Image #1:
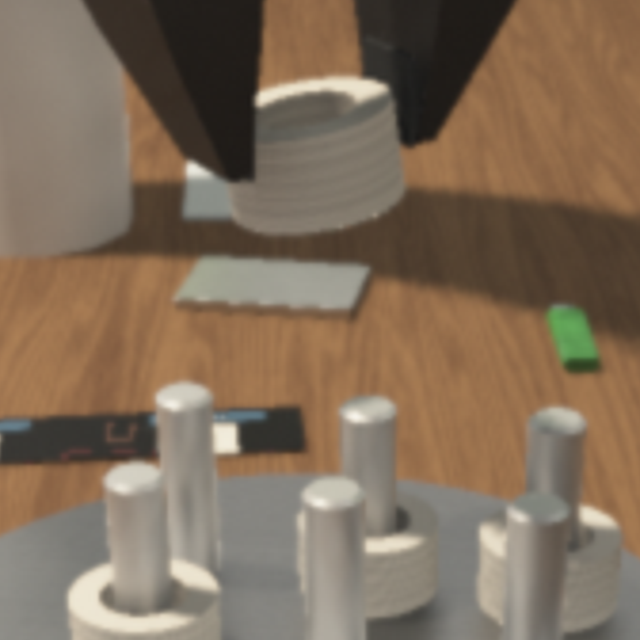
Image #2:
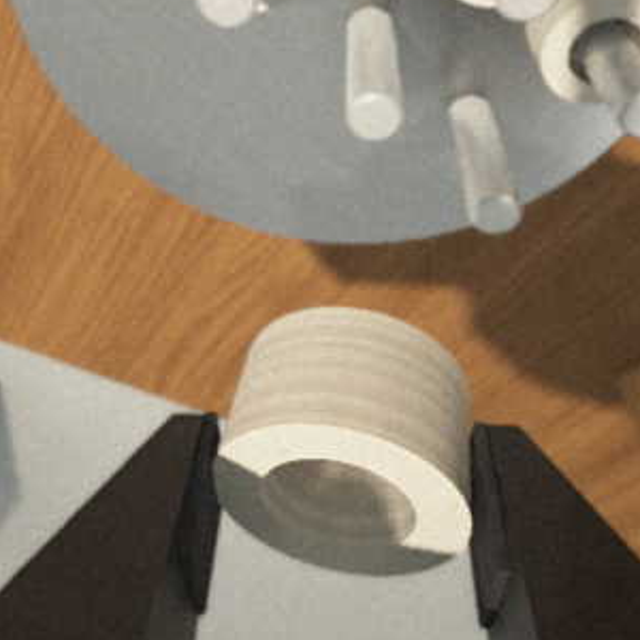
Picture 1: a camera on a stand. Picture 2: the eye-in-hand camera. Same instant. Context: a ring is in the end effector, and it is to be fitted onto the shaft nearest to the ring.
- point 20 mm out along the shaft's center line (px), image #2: (377, 175)
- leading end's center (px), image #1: (318, 200)
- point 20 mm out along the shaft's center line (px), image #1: (332, 404)
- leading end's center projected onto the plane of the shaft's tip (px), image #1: (324, 500)
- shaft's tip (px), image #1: (333, 489)
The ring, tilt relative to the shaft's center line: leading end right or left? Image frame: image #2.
right
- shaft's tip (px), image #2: (374, 120)
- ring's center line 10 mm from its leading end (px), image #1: (310, 151)
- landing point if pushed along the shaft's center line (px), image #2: (354, 131)
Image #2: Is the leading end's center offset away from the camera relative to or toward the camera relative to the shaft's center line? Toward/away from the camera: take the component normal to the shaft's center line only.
away
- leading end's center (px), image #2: (355, 384)
